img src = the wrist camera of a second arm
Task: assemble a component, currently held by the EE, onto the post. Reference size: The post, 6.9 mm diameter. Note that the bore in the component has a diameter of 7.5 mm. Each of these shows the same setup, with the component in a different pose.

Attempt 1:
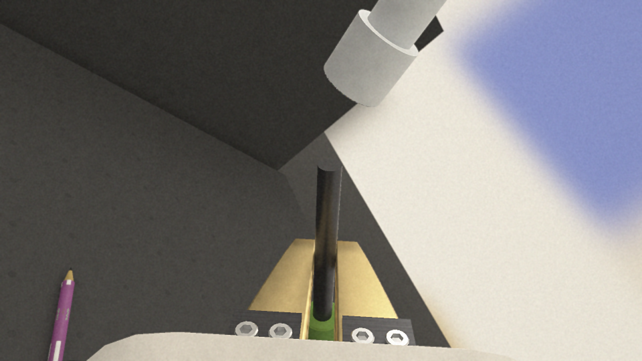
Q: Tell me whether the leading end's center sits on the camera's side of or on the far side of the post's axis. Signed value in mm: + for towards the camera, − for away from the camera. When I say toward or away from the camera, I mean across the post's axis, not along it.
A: -5.5
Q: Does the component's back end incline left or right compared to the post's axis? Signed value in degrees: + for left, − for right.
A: -29
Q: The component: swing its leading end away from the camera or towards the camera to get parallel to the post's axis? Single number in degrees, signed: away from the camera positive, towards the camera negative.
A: -5
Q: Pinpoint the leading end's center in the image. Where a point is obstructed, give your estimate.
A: (352, 84)
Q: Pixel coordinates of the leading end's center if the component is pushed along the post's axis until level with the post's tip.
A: (346, 156)
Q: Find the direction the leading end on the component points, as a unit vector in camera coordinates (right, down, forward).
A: [-0.51, 0.65, 0.56]

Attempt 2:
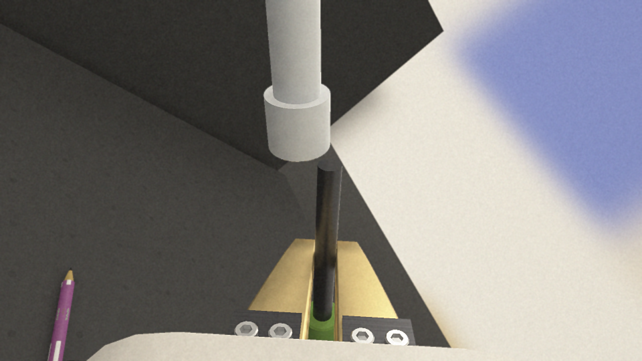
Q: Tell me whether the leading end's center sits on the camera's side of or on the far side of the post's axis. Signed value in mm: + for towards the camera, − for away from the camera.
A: -6.7
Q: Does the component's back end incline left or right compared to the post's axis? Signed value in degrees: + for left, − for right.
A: 2
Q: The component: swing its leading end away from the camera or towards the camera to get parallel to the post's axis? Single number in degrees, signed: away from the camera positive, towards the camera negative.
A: -4
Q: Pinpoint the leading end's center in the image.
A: (299, 145)
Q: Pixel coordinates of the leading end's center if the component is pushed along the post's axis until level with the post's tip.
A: (299, 152)
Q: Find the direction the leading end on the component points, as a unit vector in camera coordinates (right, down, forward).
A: [0.01, 0.80, 0.60]
